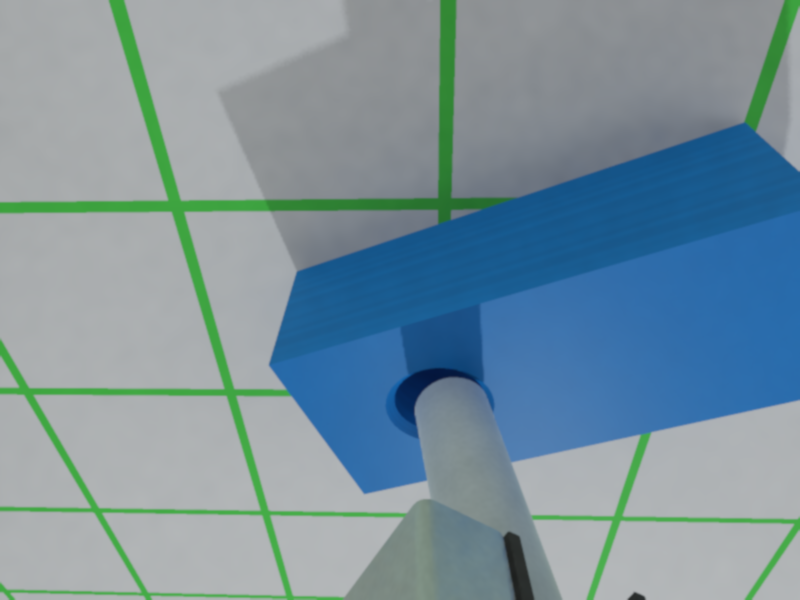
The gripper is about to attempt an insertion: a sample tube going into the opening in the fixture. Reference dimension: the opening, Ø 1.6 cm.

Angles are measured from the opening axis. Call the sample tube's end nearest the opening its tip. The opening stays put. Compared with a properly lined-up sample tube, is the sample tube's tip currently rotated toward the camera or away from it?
The tip is rotated 11° away from the camera.
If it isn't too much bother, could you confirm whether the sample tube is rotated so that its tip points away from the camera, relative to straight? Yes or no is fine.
Yes
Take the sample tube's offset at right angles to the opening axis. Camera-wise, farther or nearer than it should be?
Nearer
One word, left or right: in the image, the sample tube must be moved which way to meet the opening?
left
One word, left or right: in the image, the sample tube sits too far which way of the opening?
right
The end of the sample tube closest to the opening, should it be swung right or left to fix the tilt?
It should be swung right.
